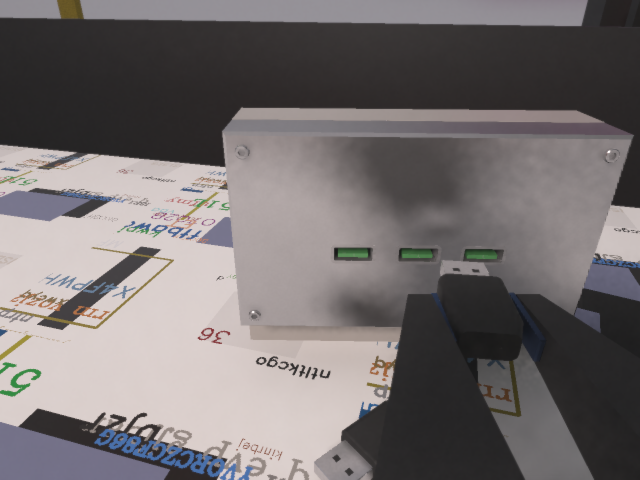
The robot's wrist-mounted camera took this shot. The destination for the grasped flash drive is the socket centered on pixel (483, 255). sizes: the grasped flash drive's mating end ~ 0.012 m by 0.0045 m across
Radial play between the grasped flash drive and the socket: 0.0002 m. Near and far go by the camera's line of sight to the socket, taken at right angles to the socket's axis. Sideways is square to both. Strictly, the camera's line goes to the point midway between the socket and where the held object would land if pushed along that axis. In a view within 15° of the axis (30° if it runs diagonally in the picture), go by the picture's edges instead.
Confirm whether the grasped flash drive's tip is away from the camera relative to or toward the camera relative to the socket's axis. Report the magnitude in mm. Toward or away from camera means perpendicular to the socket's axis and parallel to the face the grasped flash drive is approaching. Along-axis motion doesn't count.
8.3 mm toward
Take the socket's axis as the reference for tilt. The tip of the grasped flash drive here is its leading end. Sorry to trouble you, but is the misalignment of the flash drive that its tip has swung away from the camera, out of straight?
Yes
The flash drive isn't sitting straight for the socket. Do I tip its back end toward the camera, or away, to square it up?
Away
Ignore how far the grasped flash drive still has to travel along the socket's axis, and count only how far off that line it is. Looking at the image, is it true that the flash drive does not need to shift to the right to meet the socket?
No
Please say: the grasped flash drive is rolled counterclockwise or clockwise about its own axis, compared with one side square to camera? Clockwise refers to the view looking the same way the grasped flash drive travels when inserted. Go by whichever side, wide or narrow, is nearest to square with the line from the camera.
Clockwise
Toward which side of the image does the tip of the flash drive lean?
Right
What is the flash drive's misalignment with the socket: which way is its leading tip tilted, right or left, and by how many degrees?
Right, 3 degrees
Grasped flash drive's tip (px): [461, 267]
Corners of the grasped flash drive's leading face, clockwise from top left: [441, 259], [483, 262], [481, 275], [439, 273]
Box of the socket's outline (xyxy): [462, 248, 504, 262]
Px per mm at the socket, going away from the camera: 2.6
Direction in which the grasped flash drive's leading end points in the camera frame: [0.12, -0.41, 0.90]
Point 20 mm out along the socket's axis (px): [505, 290]
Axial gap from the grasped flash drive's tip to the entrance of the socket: 12.5 mm
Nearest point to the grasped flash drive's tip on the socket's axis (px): [496, 276]
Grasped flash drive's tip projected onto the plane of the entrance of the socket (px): [451, 247]
